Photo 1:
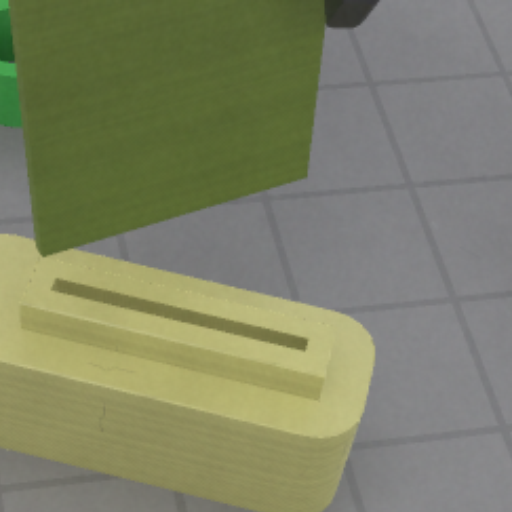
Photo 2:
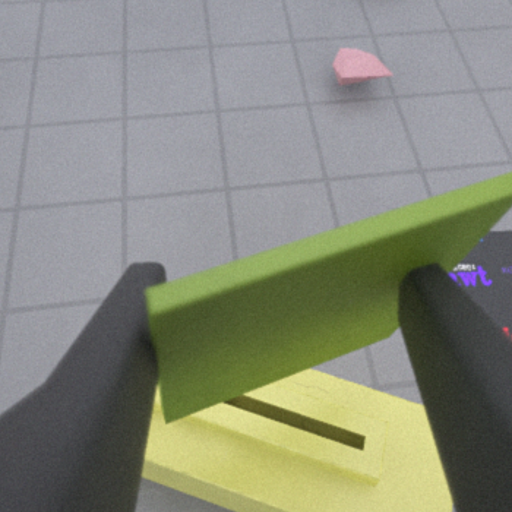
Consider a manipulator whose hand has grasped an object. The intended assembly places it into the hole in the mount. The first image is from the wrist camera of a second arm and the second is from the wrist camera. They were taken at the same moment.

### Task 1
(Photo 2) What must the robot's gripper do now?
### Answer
Tilt the object's back end 3 deg left and 4 deg toward the top of the picture, pivoting on its bottom. Roll it 38 deg clockwise, as seen from its back end. Move the object 2.9 mm left. Then push it straight in.

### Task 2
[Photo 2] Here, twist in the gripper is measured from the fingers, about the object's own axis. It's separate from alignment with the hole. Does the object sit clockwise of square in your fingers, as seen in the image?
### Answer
No

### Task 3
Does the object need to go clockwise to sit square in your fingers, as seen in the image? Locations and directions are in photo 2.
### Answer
Yes

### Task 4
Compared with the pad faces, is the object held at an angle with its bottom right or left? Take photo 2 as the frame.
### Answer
Left
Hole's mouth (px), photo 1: x=179, y=314
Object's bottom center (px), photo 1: x=174, y=212
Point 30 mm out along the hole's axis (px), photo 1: x=192, y=196
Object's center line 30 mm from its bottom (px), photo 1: x=176, y=56
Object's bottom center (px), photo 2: x=281, y=371
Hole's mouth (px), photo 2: x=261, y=408
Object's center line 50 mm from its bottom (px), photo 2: x=326, y=286
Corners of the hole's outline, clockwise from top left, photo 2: x=166, y=368, x=366, y=436, x=363, y=451, x=161, y=381
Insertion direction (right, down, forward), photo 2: [-0.04, 0.64, 0.76]
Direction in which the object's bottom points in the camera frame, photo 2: [-0.10, 0.59, 0.80]
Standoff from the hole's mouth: 26.7 mm
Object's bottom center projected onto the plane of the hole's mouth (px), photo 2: x=273, y=407
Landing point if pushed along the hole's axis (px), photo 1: x=164, y=315
